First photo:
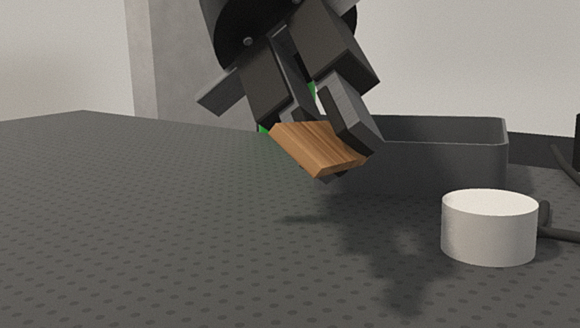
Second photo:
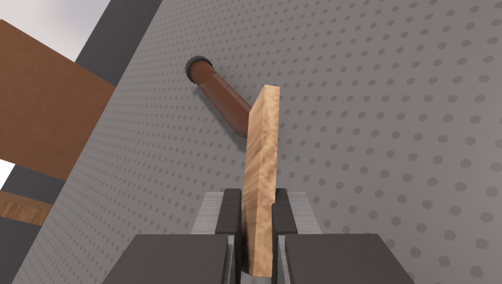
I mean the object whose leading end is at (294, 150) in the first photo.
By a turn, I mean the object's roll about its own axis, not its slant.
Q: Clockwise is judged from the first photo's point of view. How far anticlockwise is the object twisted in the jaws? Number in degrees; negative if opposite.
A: 13
